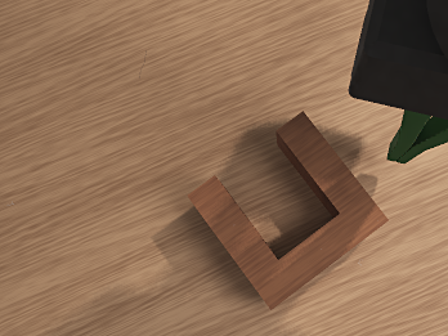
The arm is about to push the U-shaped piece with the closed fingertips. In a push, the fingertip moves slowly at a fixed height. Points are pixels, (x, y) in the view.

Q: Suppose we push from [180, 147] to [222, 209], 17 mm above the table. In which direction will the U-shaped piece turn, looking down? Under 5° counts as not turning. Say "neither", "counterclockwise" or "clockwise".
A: counterclockwise
